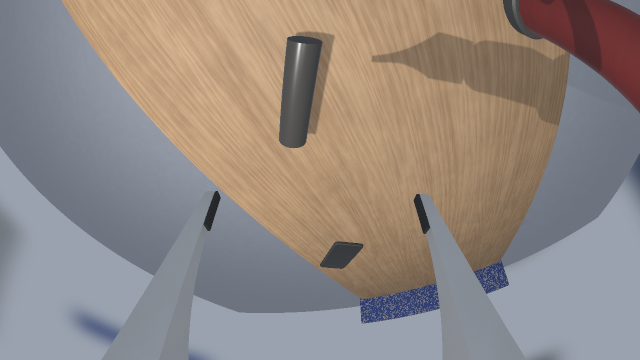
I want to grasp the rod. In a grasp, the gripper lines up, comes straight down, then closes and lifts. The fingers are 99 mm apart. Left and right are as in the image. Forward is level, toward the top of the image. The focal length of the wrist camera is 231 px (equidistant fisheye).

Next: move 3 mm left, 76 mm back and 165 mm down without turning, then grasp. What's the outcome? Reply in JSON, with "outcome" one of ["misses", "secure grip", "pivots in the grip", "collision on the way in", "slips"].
{"outcome": "secure grip"}
